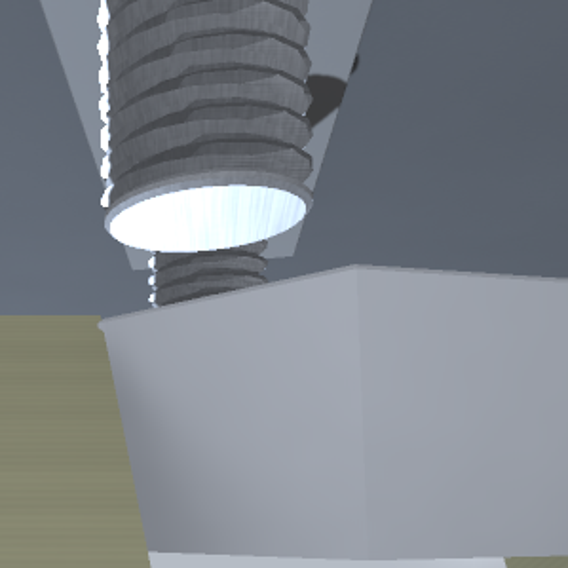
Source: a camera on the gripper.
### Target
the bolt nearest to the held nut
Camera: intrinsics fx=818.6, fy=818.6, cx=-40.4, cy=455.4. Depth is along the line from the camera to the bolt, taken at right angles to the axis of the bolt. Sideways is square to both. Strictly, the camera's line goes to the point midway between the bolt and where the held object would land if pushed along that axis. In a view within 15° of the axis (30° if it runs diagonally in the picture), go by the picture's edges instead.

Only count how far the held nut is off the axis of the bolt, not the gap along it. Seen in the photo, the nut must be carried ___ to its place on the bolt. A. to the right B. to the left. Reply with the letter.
B
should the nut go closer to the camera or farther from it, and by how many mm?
farther from the camera, 9.2 mm
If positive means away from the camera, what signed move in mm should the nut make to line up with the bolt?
+9.2 mm
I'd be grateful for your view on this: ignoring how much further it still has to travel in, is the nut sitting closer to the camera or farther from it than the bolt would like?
closer
